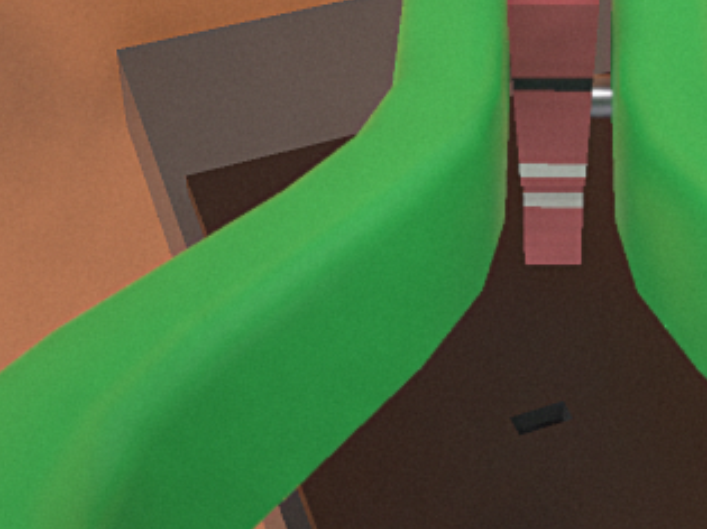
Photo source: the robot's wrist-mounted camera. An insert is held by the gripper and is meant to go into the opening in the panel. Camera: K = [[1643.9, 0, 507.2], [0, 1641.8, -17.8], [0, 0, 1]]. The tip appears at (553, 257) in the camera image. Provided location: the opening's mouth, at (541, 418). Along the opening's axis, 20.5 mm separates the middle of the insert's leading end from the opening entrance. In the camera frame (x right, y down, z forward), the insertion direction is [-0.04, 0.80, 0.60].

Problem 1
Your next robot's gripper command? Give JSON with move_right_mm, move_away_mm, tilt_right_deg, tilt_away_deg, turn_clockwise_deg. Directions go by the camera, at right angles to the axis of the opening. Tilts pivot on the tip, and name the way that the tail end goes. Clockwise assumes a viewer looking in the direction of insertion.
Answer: {"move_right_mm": 0.1, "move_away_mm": -1.1, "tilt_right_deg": 3, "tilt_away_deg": 2, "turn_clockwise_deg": -24}
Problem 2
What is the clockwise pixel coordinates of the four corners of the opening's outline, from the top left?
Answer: (509, 417), (563, 400), (573, 418), (519, 435)
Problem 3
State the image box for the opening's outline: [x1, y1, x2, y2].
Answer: [509, 400, 573, 435]
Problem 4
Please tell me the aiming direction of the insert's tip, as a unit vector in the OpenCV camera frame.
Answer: [0.02, 0.78, 0.62]
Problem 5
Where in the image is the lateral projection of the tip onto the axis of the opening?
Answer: (553, 266)
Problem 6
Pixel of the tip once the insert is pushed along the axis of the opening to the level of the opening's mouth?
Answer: (541, 408)
